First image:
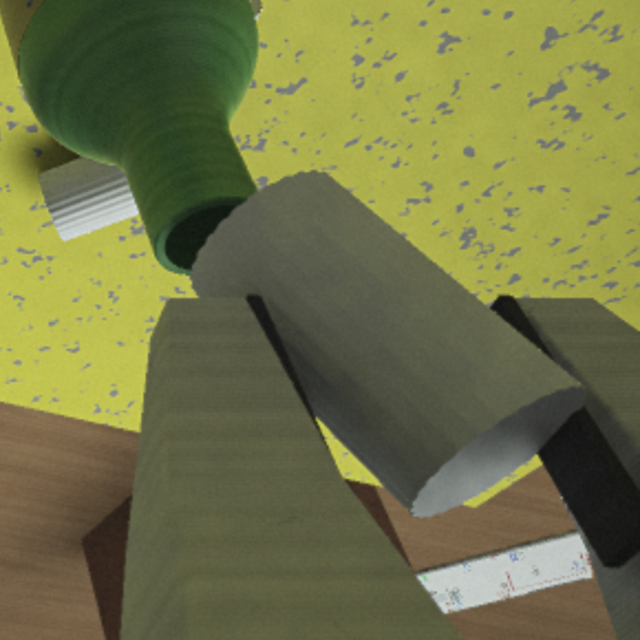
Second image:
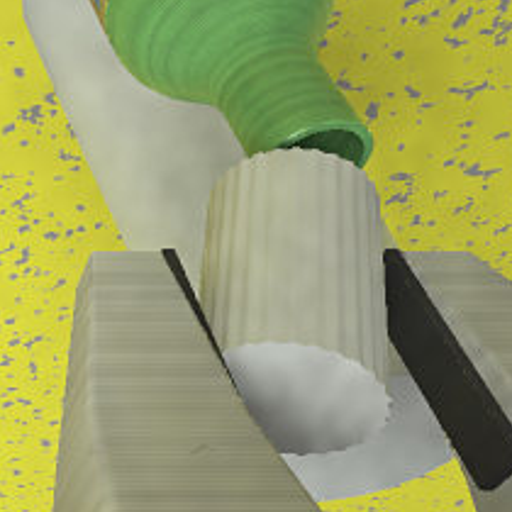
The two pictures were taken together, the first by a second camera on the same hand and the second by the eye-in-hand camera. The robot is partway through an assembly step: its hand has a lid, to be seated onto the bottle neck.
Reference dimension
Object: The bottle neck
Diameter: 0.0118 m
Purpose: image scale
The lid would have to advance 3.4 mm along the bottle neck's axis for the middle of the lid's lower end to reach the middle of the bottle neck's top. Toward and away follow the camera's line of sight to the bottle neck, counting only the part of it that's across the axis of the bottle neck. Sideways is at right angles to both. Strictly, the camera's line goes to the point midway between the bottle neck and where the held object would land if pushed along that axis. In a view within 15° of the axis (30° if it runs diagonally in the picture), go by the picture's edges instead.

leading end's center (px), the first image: (262, 237)
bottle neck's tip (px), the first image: (212, 239)
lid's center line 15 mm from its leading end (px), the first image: (375, 341)
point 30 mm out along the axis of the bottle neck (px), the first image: (314, 482)
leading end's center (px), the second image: (291, 206)
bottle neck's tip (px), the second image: (317, 161)
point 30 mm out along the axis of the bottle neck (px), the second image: (453, 376)
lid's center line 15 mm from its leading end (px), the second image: (288, 299)
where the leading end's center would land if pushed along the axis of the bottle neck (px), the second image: (279, 185)
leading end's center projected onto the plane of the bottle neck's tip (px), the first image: (251, 213)
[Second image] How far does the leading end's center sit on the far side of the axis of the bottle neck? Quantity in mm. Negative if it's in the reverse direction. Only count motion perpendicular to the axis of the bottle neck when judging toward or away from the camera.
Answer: 0.9
